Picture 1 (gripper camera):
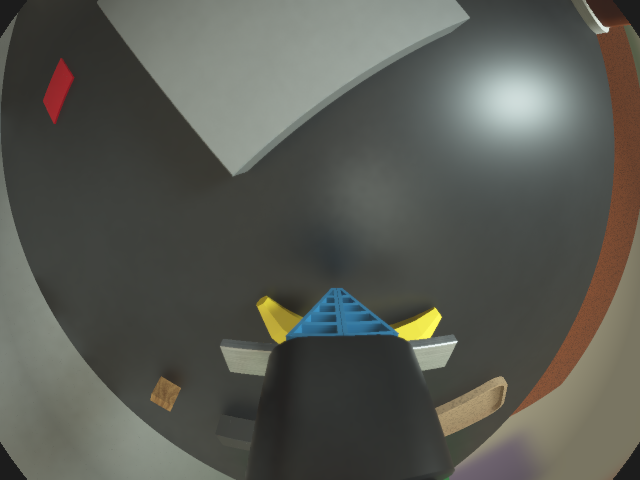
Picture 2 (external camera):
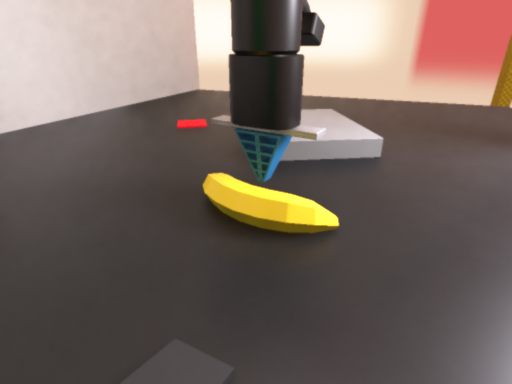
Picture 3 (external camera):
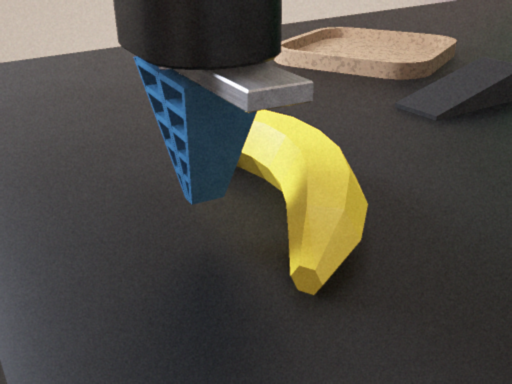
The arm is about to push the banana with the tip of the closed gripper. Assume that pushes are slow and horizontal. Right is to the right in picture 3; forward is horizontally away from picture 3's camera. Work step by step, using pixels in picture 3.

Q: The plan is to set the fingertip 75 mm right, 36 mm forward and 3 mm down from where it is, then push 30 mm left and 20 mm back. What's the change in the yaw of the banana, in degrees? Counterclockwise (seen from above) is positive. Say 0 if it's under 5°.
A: Center of mass: [286, 167]
Path: [375, 165] to [315, 185]
Looking along the push, its line passes 21 mm left of the center of mass.
Pushing on the left turns it clockwise.
Answer: -22
